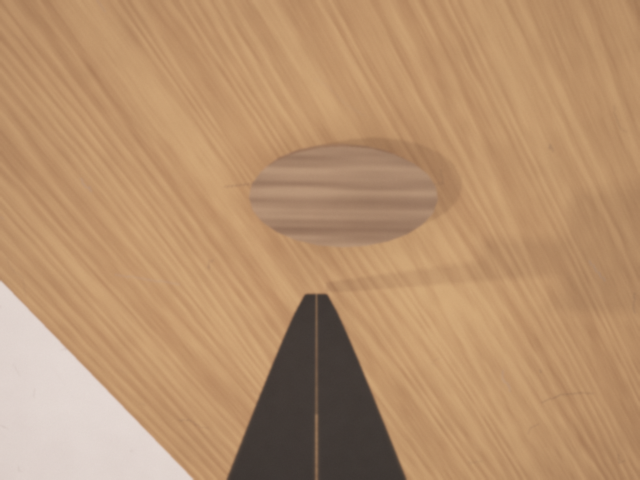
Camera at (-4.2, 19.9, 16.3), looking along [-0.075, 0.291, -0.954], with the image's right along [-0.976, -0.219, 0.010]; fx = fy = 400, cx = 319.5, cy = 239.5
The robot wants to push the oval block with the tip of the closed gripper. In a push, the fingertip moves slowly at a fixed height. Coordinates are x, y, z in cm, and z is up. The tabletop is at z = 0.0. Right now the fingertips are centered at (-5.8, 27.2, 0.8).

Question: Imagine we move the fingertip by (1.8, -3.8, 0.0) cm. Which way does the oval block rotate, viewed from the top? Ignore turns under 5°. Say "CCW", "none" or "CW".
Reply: CW
